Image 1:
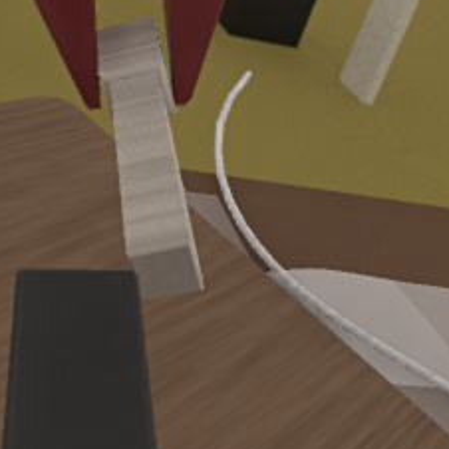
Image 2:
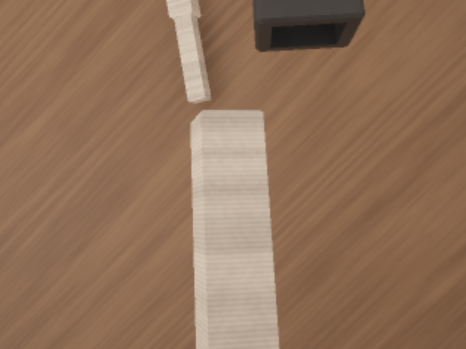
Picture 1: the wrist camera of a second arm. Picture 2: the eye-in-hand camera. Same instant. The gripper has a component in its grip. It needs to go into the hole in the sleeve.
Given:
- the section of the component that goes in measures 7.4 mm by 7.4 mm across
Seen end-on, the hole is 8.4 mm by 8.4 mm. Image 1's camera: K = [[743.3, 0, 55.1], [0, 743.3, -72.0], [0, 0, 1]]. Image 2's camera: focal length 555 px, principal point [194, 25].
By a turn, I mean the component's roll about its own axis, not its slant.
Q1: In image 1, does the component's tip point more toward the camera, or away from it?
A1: Toward

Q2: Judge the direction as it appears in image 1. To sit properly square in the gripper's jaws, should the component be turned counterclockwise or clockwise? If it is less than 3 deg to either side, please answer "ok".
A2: Clockwise
